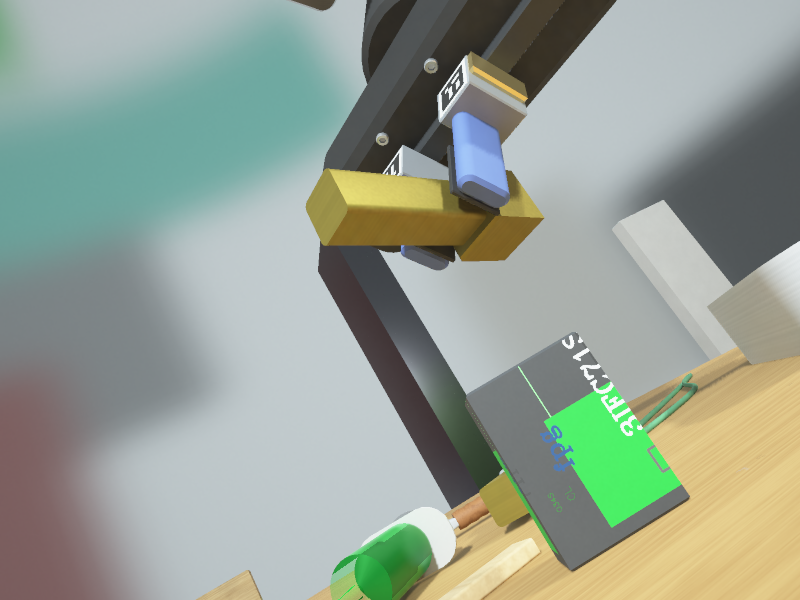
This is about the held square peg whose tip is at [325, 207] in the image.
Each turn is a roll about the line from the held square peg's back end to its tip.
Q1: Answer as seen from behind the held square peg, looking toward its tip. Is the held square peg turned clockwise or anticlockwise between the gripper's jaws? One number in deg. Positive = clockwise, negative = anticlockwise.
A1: 3
